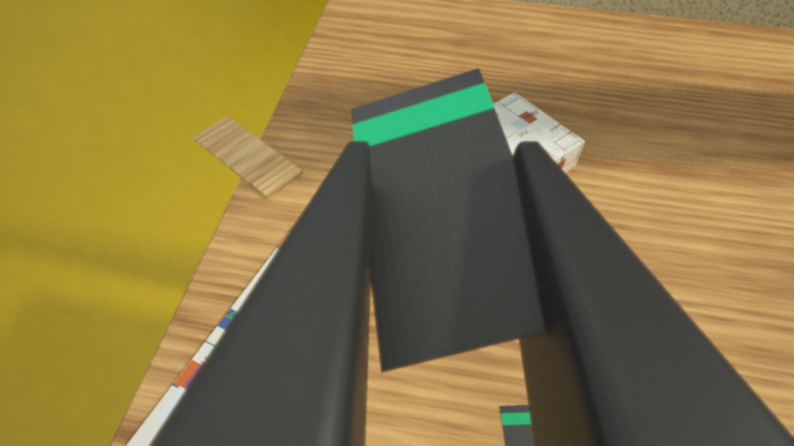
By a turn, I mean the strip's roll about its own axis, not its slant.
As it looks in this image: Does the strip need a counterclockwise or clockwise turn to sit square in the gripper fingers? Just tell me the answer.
Clockwise
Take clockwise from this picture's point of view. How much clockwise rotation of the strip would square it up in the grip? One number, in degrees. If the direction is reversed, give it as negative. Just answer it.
16
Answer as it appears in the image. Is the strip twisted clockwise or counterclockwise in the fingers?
Counterclockwise
